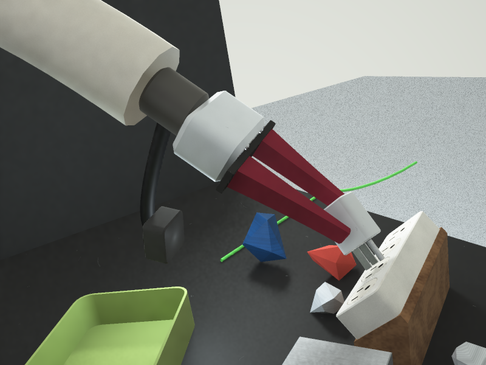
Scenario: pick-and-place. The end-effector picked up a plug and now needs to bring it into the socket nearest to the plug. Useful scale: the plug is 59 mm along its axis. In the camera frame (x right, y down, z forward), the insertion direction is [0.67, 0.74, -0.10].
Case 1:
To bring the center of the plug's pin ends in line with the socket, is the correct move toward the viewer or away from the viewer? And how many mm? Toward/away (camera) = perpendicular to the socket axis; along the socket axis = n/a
Hard to tell from this view: probably between 4.0 mm toward and 13.0 mm away. I'd look again from closer, or from another side.

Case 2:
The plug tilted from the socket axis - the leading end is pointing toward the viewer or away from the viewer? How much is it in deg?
8.3° toward

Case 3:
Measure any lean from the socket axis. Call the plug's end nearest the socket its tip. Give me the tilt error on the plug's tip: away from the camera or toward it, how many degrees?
Toward the camera, 8.3°

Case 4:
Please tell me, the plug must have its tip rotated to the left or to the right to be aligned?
To the right.

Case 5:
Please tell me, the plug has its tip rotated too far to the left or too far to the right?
Too far to the left.

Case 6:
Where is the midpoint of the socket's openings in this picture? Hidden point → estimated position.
(375, 269)

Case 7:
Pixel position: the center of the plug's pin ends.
(377, 263)

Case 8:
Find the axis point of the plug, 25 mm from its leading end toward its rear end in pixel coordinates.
(358, 237)

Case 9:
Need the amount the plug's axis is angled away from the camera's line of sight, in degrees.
87.8

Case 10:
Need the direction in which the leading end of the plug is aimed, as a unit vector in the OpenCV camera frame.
[0.55, 0.80, -0.23]

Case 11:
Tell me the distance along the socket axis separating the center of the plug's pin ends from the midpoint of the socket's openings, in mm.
3.1

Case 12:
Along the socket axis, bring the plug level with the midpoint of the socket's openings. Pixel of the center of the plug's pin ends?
(379, 266)

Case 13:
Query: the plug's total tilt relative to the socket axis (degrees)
11.0
